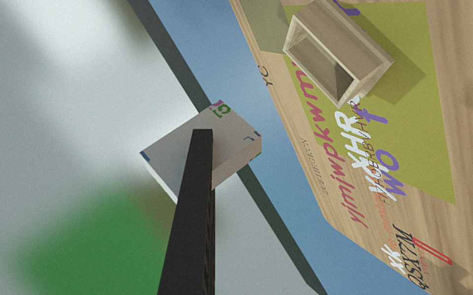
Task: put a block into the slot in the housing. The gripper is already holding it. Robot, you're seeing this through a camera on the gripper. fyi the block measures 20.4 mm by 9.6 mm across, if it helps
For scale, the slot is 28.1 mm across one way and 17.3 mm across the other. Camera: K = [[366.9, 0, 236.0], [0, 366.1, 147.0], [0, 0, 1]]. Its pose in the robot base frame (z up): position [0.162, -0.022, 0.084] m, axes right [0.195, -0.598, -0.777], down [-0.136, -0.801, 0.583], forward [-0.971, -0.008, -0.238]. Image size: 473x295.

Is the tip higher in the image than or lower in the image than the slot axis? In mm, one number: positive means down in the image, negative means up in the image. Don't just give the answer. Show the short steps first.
Tip at (241, 125), slot at (317, 64)
Gap along the axis ≈ 36.3 mm
Pushed straight in, it lands at (320, 67)
Its miss has a component of 4.7 px down in the image
Scale that way ≈ 2.82 px/mm
Offset = 4.7 / 2.82 = 1.7 mm
So: 1.7
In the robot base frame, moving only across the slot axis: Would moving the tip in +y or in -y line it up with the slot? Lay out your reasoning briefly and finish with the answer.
Move down in the image ≈ -1.7 mm, along [-0.04, -1.00, 0.00]
Move away from the camera ≈ 0.6 mm, along [-1.00, 0.04, 0.00]
y: -1.7 × -1.0 + 0.6 × 0.04 = 1.7 mm
So: +y
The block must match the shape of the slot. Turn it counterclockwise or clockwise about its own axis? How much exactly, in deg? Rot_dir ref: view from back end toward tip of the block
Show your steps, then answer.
Across its tip, its midline runs from (221, 108) to (262, 144)
Matched to the slot, that would run from (221, 103) to (261, 148)
So it's rolled about 17° counterclockwise
So: Clockwise, 17°
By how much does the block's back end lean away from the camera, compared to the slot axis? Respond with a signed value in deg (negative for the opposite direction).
-6
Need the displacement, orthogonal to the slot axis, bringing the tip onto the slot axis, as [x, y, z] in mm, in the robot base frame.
[-0.5, 1.7, 0.0]
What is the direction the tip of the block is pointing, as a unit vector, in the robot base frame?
[-0.10, -0.02, -1.00]
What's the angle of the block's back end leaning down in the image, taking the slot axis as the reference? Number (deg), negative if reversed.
-1
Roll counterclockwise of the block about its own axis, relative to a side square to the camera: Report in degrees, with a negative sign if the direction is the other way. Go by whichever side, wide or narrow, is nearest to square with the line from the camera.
33
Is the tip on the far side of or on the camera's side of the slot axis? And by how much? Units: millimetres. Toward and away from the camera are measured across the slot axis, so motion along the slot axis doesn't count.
Camera's side, 0.6 mm
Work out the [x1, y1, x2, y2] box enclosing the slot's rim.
[286, 21, 353, 103]
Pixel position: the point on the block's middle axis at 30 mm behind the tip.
(166, 178)
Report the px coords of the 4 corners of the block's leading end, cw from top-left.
(220, 99), (261, 134), (262, 152), (223, 117)
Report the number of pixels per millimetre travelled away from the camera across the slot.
1.5
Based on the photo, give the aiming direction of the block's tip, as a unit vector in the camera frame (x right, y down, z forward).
[0.76, -0.55, 0.33]
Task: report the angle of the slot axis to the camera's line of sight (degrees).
59°
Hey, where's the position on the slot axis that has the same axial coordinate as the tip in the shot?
(237, 121)
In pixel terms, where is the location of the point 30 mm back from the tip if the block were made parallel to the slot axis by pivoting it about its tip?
(166, 180)
